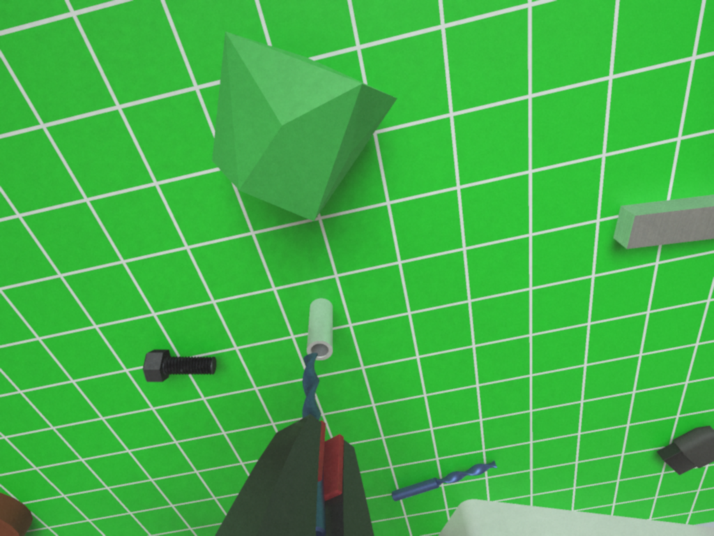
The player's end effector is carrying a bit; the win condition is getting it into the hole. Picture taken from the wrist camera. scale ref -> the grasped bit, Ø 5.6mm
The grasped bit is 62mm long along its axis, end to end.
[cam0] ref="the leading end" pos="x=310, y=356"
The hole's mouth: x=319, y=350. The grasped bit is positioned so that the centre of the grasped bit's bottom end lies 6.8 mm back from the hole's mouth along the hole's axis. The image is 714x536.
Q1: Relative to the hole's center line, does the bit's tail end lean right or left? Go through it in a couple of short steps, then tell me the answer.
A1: Leading end at x=310, y=356
20 mm back along its center line: x=311, y=398
If it were straight, that would be at x=307, y=400
The difference has a component of 3.5 px right
At about 3.25 px/mm, that's 3.5 / 3.25 = 1.1 mm
Its tail end leans asin(1.1 / 20) = 3° that way, so its leading end points left
Final answer: Right

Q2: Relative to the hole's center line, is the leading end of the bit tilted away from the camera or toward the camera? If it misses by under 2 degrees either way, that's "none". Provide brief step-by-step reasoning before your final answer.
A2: If it were straight, the bit would be seen about 43° from end-on
It's seen about 40° from end-on
Its tail end leans 43 - 40 = 3° toward the camera, so its leading end points away from the camera
Final answer: Away

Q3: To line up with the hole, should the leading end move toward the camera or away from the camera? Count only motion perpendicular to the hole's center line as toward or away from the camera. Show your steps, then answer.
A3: Leading end at x=310, y=356, hole at x=319, y=350
Gap along the axis ≈ 6.8 mm
Pushed straight in, it lands at x=311, y=343
Its miss has a component of 6.9 px toward the camera
Scale that way ≈ 2.09 px/mm
Offset = 6.9 / 2.09 = 3.3 mm
Final answer: Away

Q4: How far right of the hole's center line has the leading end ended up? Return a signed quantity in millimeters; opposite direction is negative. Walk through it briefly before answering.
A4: Leading end at x=310, y=356, hole at x=319, y=350
Gap along the axis ≈ 6.8 mm
Pushed straight in, it lands at x=311, y=343
Its miss has a component of 8.6 px left
Scale that way ≈ 2.75 px/mm
Offset = 8.6 / 2.75 = 3.1 mm
Final answer: -3.1
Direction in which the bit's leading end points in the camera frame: [-0.11, -0.48, 0.87]
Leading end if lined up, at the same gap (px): x=319, y=363
